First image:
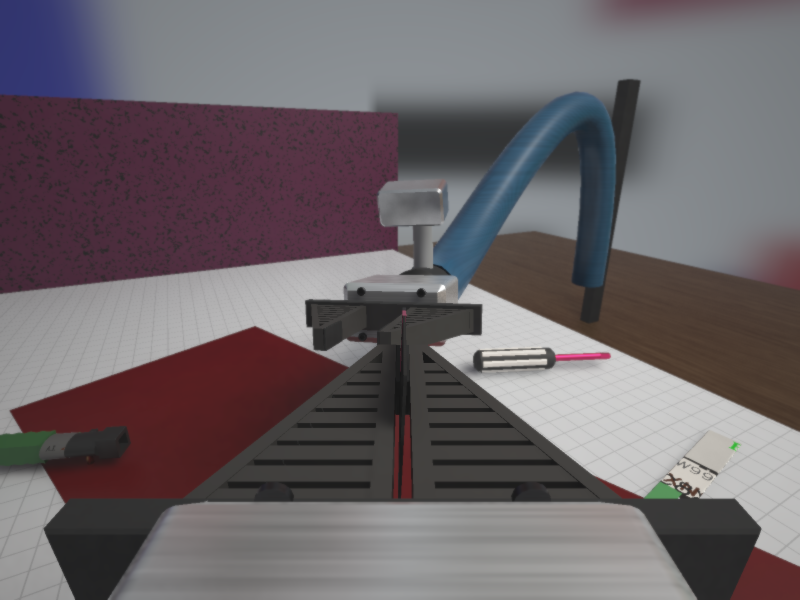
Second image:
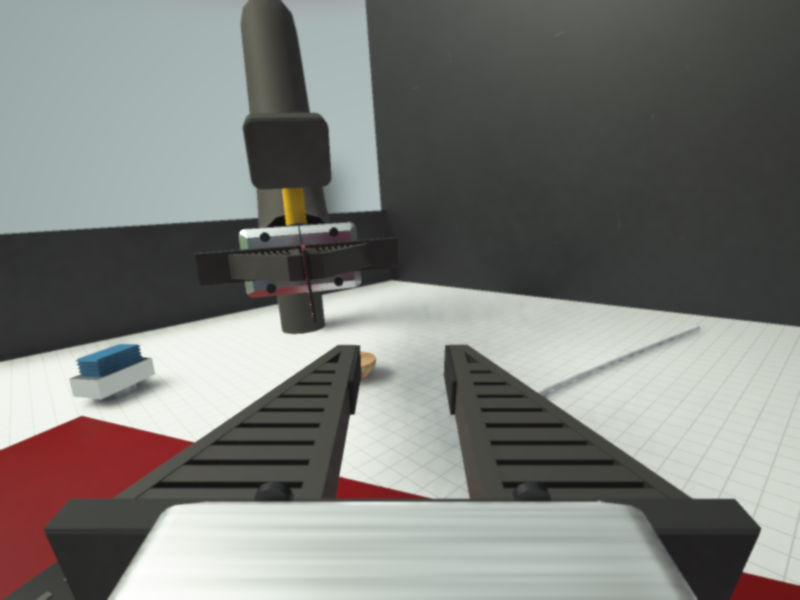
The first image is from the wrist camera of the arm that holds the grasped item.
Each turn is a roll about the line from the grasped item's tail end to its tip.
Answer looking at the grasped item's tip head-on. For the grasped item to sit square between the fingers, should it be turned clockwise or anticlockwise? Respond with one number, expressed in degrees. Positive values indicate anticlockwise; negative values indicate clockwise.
-3
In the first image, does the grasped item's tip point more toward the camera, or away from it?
away
